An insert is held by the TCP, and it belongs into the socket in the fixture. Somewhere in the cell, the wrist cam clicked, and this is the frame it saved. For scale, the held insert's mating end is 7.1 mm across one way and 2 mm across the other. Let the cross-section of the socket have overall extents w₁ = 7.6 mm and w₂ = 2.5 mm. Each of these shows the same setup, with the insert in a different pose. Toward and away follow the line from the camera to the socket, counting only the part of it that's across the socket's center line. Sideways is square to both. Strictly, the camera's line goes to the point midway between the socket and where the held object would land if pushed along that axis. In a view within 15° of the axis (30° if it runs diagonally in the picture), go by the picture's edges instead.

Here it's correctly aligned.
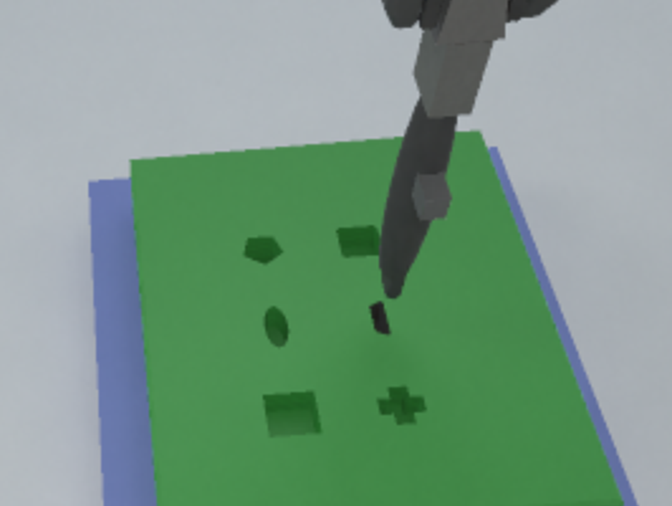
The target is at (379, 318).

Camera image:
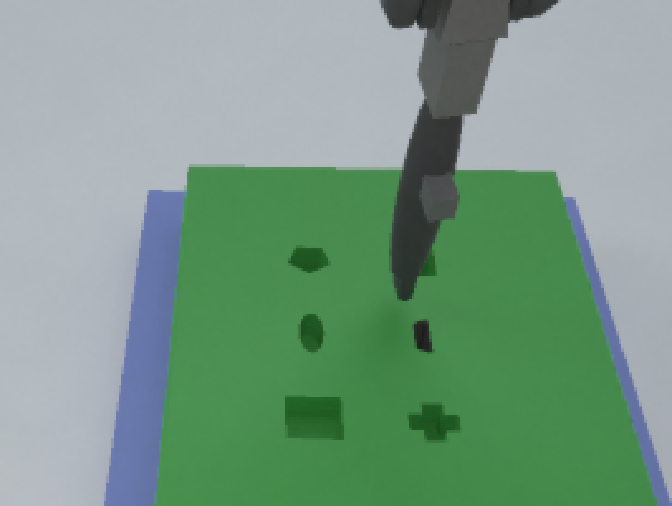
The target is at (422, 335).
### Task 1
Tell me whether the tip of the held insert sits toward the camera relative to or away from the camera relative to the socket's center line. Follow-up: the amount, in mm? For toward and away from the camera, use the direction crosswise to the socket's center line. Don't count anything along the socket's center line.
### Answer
6 mm away
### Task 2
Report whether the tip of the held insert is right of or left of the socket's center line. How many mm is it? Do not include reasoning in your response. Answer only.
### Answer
5 mm left
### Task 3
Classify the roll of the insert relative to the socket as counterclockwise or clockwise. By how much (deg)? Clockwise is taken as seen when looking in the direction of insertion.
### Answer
8° counterclockwise
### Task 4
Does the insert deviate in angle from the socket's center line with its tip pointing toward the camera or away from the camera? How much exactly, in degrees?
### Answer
6° away
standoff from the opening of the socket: 3 mm

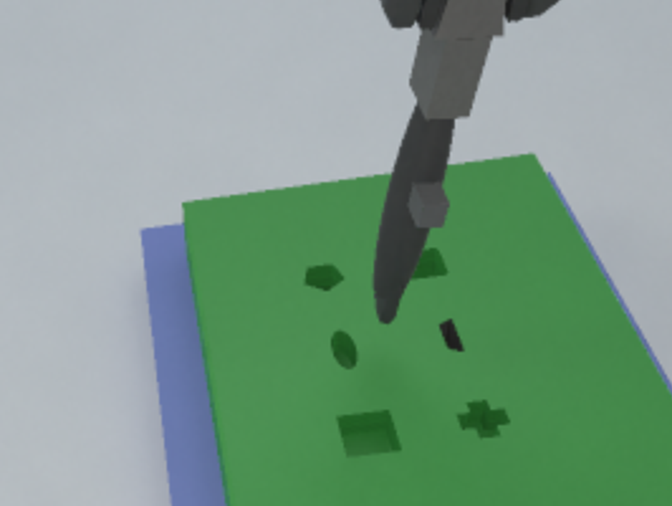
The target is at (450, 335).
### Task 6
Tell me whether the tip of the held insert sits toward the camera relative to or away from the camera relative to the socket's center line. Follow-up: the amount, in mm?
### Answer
5 mm toward
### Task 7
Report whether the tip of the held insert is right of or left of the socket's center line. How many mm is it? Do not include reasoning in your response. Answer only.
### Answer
11 mm left
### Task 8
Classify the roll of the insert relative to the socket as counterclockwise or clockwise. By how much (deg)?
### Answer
1° clockwise
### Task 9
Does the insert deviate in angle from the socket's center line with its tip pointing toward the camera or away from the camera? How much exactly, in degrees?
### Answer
4° toward
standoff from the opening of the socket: 7 mm
